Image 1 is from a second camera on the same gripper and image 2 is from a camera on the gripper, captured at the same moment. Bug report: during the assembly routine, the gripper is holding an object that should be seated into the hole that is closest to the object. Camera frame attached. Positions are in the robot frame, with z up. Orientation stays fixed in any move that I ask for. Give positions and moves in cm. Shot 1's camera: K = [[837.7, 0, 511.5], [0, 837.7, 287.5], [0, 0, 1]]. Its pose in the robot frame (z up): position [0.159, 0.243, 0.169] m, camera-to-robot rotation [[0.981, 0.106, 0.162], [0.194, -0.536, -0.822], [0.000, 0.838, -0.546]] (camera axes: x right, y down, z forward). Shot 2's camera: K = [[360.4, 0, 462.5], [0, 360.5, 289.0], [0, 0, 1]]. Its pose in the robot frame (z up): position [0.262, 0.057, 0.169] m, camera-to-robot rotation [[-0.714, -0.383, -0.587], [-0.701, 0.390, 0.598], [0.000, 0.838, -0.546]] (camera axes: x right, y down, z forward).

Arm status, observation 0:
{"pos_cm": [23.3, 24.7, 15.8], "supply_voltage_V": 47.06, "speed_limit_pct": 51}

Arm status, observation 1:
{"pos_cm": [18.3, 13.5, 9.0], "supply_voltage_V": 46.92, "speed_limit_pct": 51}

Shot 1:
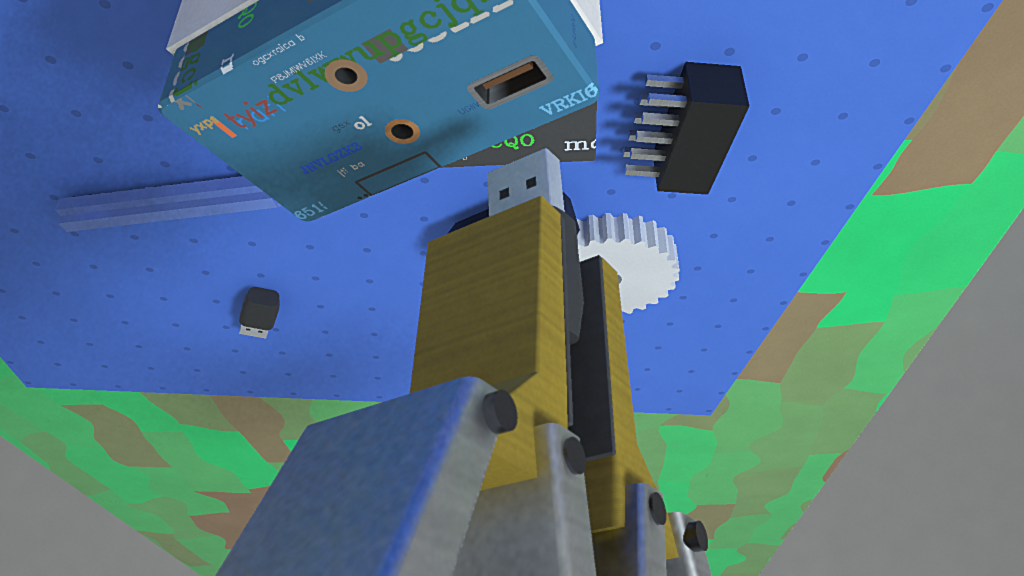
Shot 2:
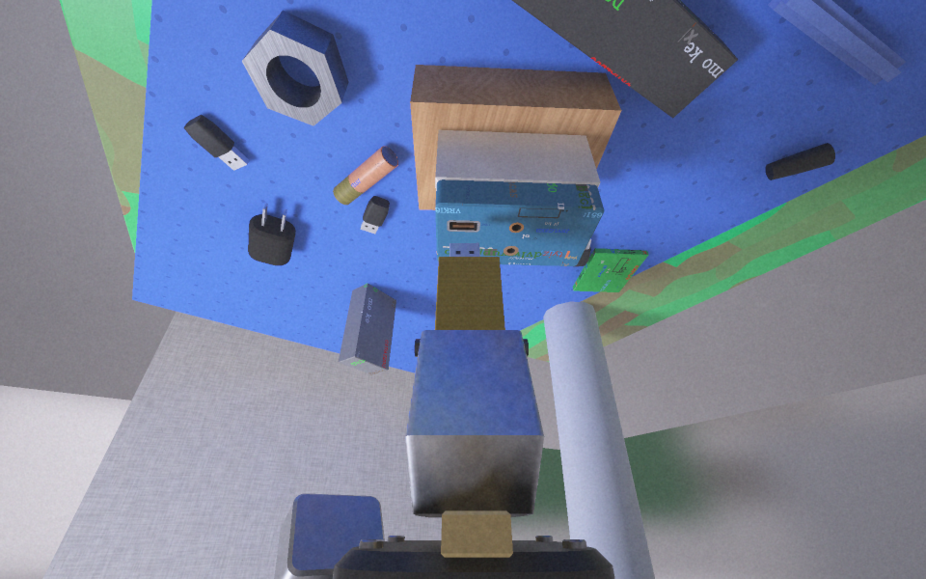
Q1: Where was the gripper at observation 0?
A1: [23.3, 24.7, 15.8]

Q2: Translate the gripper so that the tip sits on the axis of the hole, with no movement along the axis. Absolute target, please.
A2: [18.0, 13.9, 9.0]

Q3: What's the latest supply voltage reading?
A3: 46.92 V
